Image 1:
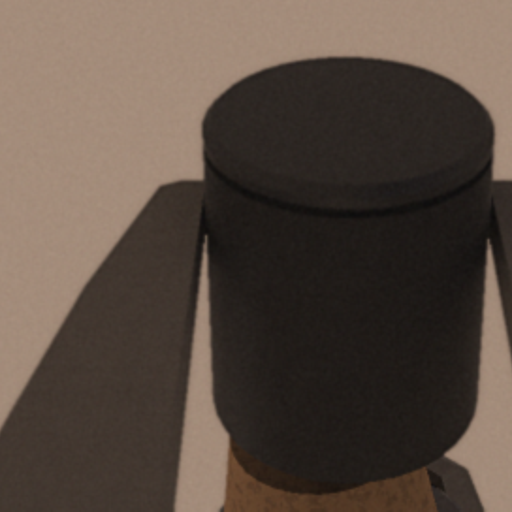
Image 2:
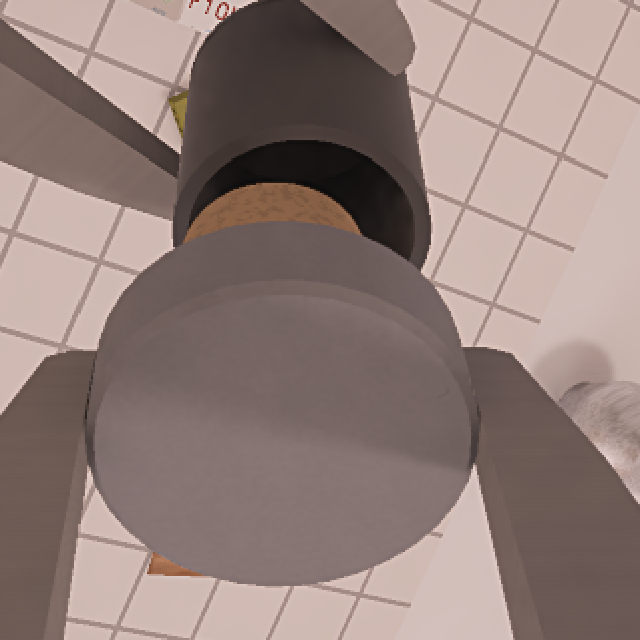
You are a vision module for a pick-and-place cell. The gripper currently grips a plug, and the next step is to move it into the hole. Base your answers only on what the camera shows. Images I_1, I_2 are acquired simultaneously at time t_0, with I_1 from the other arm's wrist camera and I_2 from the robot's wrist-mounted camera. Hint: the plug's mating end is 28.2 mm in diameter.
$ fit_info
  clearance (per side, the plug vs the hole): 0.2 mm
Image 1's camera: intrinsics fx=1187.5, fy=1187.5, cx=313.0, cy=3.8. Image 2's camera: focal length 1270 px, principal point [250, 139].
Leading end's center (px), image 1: [321, 426]
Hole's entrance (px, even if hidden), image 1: [344, 383]
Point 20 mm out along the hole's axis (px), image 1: [343, 507]
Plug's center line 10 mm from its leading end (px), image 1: [327, 491]
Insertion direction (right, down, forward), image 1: [0.00, -0.93, -0.38]
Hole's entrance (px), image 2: [301, 235]
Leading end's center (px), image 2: [273, 262]
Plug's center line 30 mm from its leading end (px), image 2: [281, 422]
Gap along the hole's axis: 4.9 mm
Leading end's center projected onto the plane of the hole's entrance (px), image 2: [273, 238]
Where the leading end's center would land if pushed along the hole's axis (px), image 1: [321, 395]
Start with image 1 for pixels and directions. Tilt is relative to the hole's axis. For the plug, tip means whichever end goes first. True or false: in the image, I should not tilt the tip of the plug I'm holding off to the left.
True
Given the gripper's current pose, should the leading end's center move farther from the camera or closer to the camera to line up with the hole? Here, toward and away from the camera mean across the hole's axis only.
Farther
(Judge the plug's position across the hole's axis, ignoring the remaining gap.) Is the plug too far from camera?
No
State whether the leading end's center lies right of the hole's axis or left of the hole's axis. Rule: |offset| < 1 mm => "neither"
Left
